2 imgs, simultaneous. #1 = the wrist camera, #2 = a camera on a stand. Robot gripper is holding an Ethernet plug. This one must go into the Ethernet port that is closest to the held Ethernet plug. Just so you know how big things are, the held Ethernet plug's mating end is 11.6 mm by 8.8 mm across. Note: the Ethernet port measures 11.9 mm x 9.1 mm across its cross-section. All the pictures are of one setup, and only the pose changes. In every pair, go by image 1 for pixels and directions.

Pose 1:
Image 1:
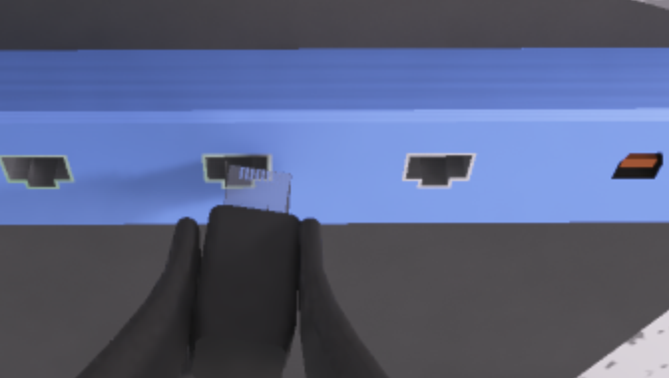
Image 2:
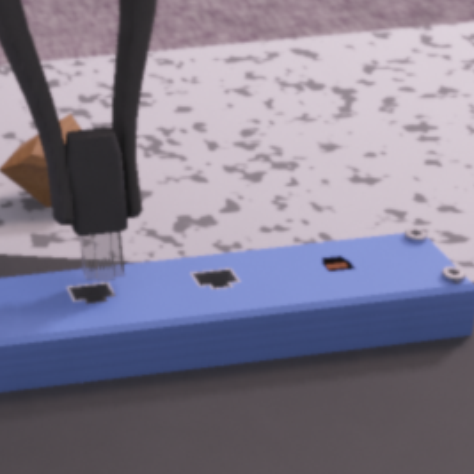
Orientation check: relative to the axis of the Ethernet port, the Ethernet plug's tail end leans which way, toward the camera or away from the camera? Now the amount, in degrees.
13 degrees toward
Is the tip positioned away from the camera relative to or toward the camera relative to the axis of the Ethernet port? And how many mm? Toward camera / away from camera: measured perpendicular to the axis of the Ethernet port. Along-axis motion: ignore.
1.4 mm toward
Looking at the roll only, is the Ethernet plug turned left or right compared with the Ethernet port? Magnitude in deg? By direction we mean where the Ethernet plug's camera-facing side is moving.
8 degrees right
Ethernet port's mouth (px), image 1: (237, 168)
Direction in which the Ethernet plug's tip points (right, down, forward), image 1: [0.05, -0.65, 0.76]

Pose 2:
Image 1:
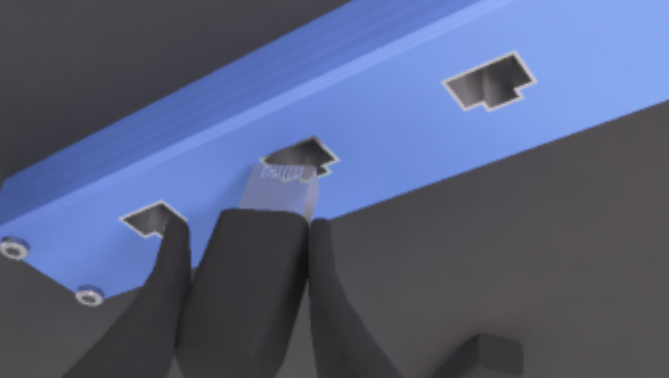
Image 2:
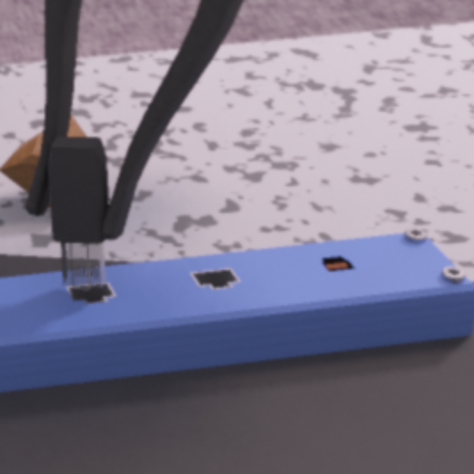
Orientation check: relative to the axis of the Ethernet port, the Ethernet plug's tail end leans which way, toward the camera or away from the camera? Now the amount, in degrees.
7 degrees toward
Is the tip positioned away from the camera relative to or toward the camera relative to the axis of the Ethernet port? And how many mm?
1.4 mm away
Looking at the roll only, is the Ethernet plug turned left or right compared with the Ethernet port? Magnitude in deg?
27 degrees right
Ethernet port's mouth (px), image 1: (298, 159)
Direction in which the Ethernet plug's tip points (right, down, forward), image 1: [0.24, -0.70, 0.67]

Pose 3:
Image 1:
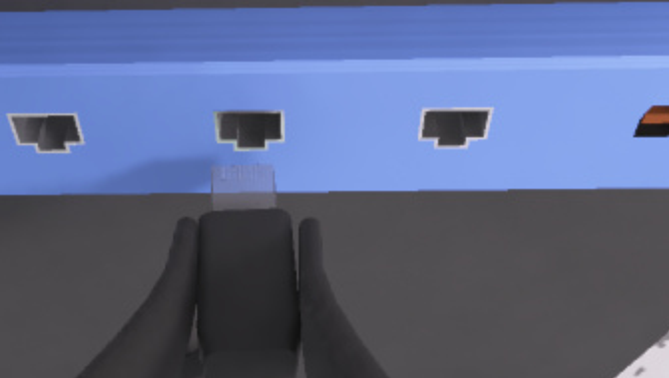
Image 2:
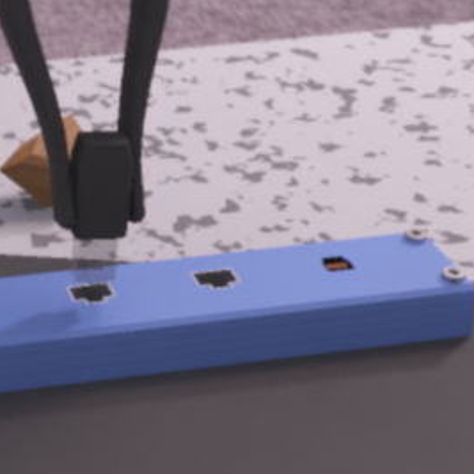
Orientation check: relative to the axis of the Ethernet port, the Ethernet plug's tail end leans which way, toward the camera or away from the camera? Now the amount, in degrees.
5 degrees toward
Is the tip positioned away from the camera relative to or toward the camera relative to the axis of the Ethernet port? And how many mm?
5.1 mm away
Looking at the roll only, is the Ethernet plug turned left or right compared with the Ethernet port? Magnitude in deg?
1 degree right
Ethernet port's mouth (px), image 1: (249, 126)
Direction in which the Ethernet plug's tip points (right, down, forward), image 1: [-0.06, -0.70, 0.71]

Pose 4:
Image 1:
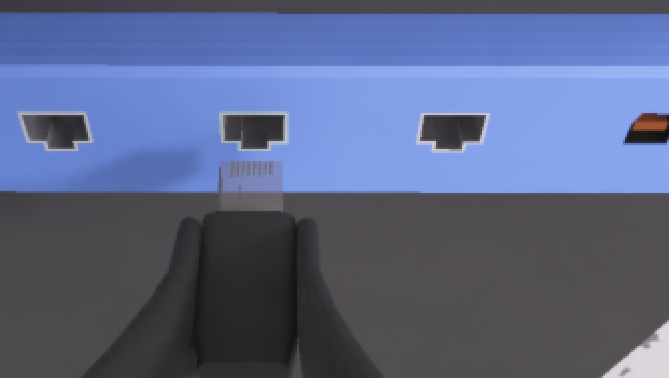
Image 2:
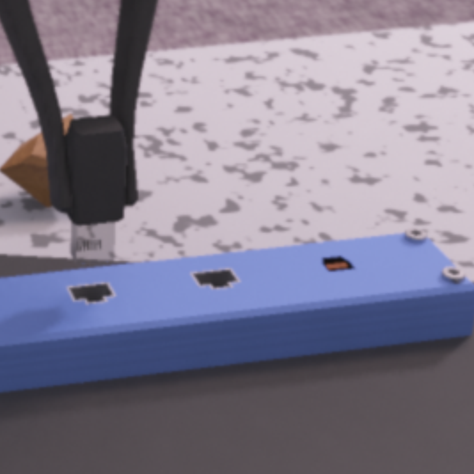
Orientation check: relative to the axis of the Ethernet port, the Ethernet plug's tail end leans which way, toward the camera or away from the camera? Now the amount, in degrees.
0 degrees
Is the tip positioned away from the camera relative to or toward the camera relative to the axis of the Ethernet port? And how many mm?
0.0 mm
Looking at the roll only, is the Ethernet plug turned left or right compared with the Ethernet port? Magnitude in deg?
0 degrees
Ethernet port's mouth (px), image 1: (253, 128)
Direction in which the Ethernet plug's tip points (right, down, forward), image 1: [0.01, -0.76, 0.66]
